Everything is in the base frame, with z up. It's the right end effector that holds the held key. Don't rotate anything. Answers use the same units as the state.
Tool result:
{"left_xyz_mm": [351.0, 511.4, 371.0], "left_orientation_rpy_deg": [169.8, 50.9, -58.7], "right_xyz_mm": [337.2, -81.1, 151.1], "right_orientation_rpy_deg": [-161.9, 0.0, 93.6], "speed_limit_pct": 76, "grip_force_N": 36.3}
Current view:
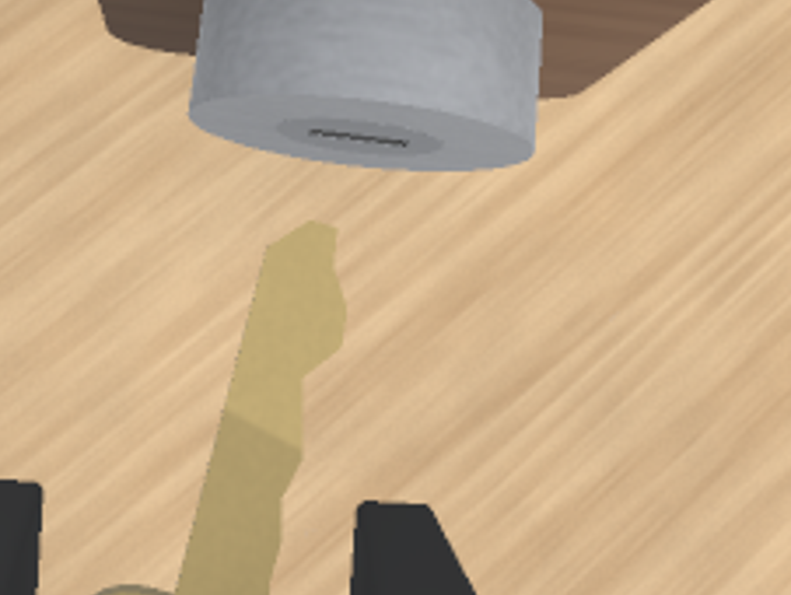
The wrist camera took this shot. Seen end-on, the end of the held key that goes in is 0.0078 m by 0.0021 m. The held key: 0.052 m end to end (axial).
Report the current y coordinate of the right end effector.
-81.1 mm
